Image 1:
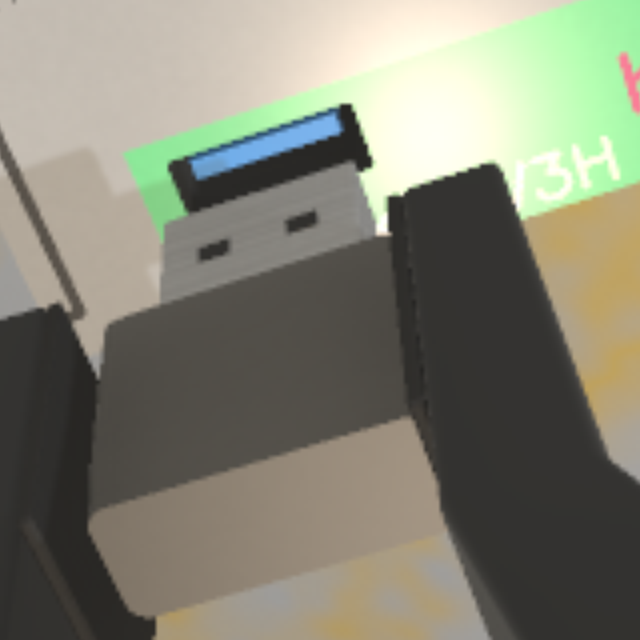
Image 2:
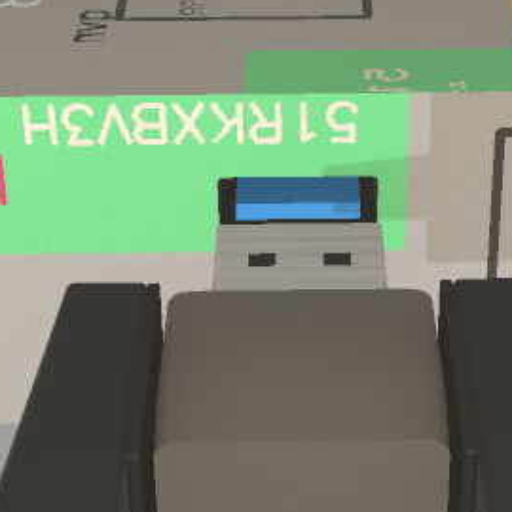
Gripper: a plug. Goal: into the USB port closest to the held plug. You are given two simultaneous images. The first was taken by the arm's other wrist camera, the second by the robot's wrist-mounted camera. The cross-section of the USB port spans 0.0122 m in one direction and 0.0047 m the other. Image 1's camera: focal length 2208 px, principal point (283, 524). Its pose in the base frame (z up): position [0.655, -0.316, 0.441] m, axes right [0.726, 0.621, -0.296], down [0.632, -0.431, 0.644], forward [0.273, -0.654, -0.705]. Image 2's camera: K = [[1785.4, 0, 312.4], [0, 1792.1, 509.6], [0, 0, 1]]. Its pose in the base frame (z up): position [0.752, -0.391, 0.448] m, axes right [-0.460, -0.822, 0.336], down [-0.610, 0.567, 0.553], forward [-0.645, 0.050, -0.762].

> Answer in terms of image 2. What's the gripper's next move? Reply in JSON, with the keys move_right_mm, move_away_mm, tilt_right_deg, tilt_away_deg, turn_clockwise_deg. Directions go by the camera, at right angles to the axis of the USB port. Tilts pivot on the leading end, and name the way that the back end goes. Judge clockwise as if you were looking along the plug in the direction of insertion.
{"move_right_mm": -0.1, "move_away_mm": 0.1, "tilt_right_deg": 0, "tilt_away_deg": 0, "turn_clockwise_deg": 0}
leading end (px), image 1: (270, 222)
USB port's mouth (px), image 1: (270, 165)
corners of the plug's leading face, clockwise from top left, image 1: (162, 221), (353, 158), (377, 223), (189, 283)
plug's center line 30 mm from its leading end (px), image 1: (274, 515)
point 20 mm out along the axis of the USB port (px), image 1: (272, 330)
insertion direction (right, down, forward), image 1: [-0.01, -0.59, 0.81]
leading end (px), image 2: (299, 249)
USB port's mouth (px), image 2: (298, 205)
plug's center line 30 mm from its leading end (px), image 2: (302, 486)
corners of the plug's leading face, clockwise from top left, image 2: (216, 223), (381, 221), (380, 276), (218, 278)
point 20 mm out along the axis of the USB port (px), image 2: (299, 339)
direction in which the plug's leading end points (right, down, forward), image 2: [-0.01, -0.59, 0.81]
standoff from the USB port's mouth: 7.3 mm
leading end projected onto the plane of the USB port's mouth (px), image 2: (299, 204)
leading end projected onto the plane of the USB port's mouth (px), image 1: (269, 166)
